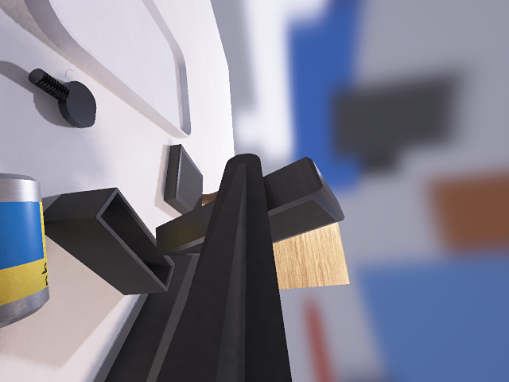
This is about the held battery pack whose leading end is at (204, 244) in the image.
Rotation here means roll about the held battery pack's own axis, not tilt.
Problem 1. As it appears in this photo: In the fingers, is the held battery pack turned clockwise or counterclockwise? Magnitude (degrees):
counterclockwise, 28°
